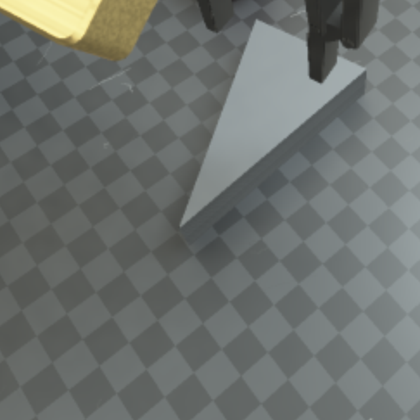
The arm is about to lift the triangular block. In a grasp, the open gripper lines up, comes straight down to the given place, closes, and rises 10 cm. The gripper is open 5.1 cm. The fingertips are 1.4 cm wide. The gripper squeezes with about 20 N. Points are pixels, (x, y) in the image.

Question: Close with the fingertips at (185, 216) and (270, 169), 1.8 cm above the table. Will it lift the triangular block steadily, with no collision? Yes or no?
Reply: No
